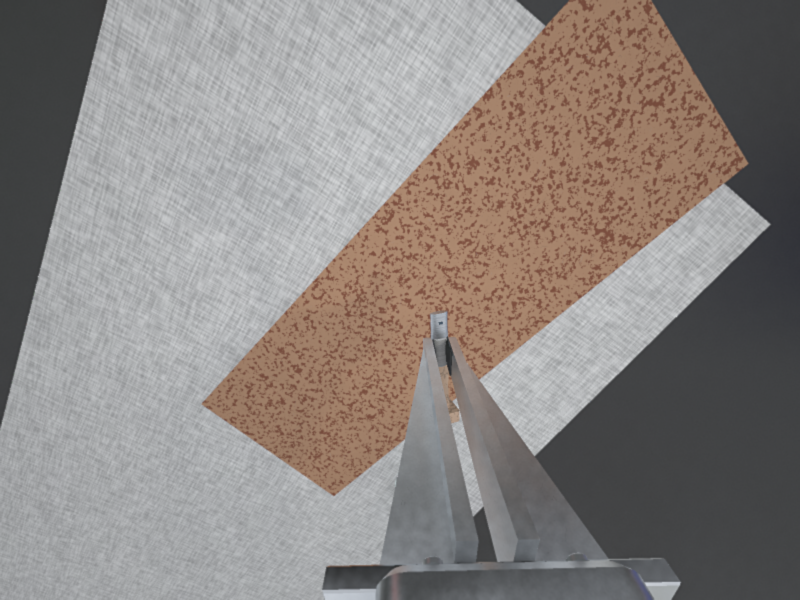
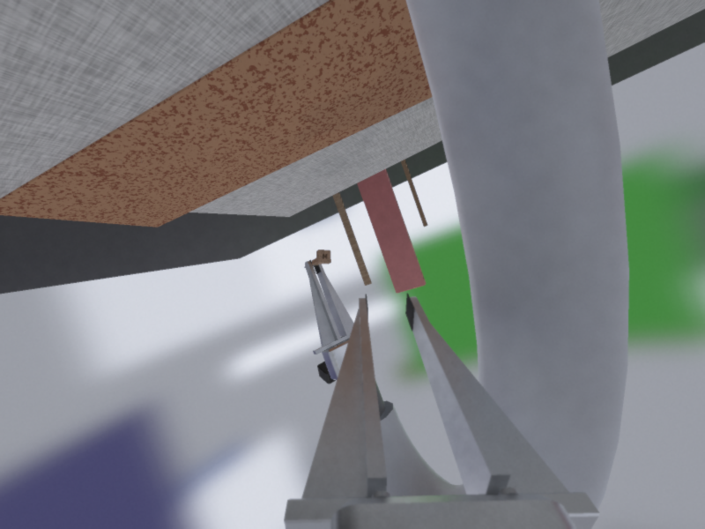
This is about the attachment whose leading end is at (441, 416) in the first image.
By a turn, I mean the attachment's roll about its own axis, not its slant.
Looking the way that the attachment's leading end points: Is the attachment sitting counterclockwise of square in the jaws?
Yes
